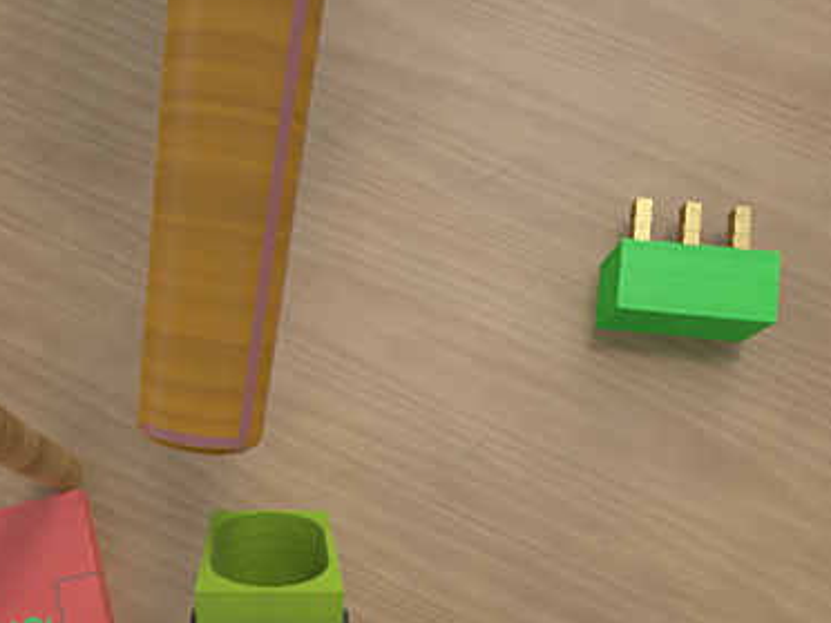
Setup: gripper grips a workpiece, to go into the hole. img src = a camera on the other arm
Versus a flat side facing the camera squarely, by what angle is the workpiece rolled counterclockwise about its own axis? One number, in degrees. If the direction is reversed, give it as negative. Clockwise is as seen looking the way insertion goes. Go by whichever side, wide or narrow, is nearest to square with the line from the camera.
-4
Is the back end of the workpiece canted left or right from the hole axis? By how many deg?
8° right
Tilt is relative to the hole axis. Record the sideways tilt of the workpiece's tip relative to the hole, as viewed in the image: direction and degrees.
Left, 8°
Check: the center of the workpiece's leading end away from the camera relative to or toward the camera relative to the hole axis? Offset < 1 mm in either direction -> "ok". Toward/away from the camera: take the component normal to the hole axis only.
away
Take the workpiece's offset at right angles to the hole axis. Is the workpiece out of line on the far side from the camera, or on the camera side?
On the far side from the camera, 1.7 mm.
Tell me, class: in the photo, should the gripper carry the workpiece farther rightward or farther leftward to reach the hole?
It should carry it farther rightward.
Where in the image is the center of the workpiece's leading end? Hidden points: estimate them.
[203, 428]
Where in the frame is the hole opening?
[269, 545]
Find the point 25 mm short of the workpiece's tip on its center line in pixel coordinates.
[222, 250]
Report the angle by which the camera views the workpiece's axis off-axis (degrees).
75
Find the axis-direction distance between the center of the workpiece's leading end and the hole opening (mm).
18.6
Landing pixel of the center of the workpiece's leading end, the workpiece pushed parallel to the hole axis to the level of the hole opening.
[207, 542]
